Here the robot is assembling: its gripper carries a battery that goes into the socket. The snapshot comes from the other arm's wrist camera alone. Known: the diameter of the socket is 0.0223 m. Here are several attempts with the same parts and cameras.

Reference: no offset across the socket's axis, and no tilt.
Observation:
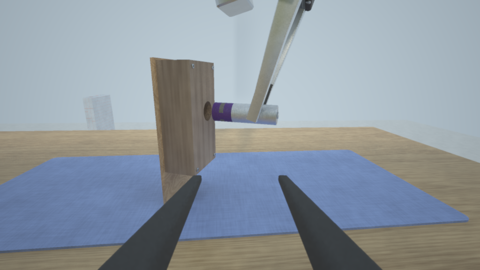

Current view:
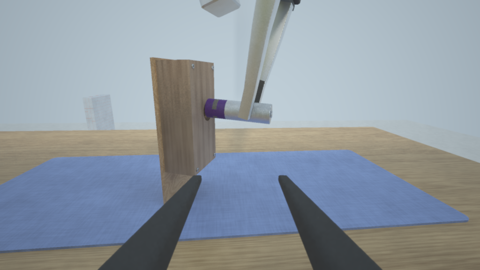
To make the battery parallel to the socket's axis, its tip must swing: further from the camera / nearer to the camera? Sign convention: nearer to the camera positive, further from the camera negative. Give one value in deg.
-1

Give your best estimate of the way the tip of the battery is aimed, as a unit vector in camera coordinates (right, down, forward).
[-0.96, -0.12, 0.23]

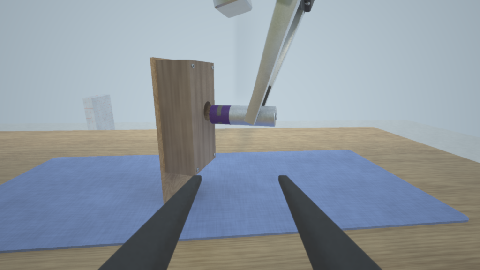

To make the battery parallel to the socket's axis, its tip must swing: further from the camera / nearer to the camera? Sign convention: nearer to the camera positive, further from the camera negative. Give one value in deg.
-1

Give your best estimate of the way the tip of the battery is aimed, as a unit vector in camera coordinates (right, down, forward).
[-0.97, -0.06, 0.24]

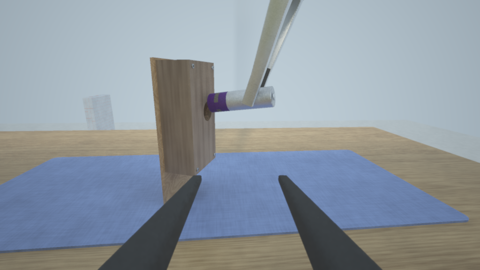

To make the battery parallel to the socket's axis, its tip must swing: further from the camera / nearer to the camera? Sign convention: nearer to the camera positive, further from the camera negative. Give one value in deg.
6

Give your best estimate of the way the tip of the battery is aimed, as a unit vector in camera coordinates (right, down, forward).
[-0.93, 0.04, 0.37]

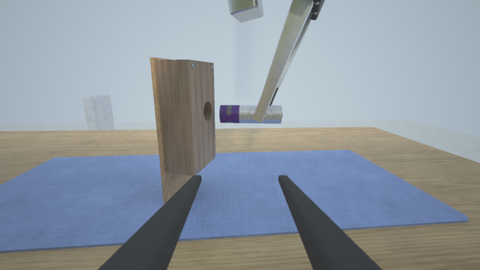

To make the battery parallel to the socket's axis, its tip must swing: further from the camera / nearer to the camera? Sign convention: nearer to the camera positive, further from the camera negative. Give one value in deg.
-11

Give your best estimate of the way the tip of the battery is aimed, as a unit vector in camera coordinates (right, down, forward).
[-1.00, -0.02, 0.07]

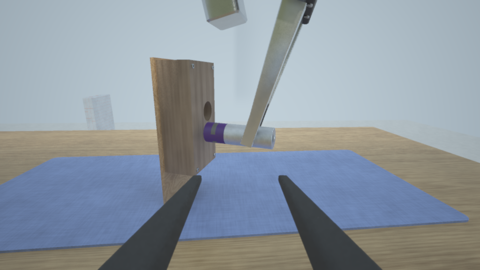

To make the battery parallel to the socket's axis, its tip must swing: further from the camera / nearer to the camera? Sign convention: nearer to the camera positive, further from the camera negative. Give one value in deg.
3

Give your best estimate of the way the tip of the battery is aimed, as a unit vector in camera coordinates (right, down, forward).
[-0.94, -0.10, 0.31]

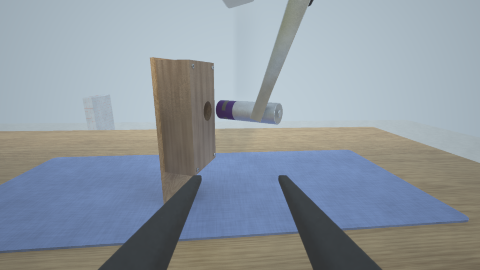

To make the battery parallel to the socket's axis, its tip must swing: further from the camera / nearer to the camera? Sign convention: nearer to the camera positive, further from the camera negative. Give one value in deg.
17

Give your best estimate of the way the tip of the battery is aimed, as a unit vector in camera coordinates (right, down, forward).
[-0.84, -0.12, 0.53]

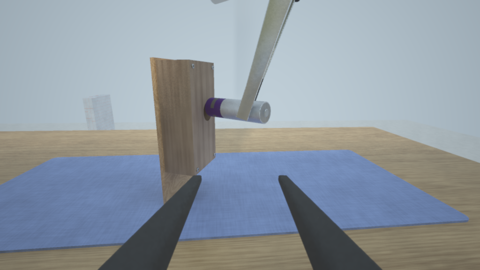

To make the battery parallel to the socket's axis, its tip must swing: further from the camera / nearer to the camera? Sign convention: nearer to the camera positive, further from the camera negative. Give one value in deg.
21

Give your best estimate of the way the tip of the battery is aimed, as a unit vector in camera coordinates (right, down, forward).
[-0.80, -0.15, 0.58]
